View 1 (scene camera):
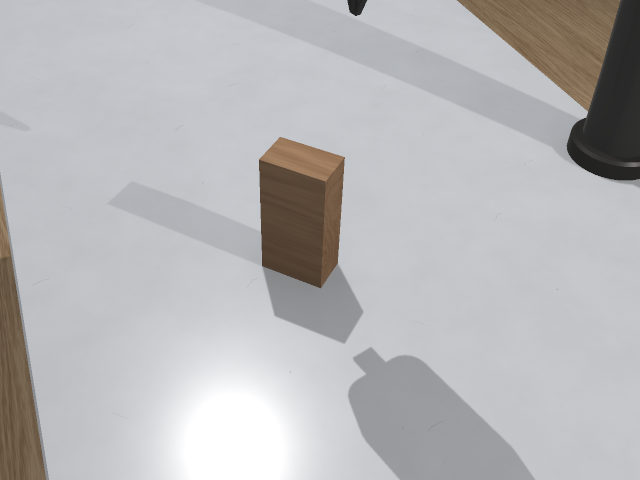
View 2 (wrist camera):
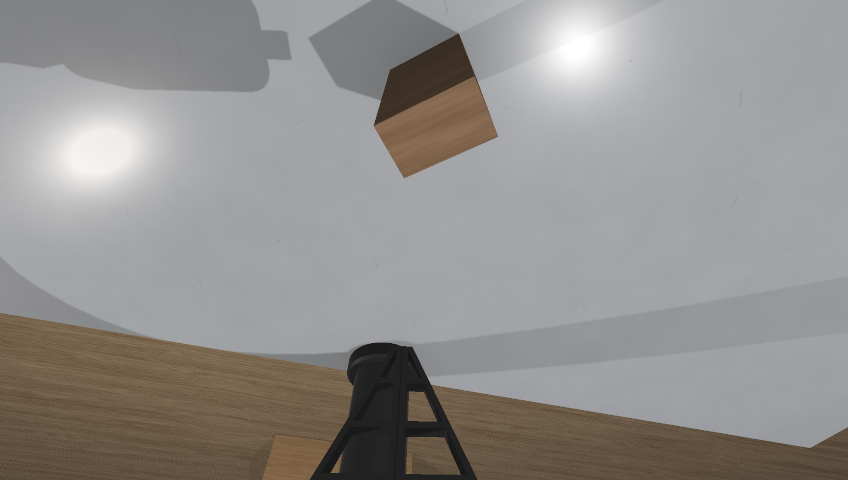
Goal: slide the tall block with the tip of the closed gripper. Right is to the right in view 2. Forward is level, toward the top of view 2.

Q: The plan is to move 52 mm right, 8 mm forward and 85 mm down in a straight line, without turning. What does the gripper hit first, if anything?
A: Nothing
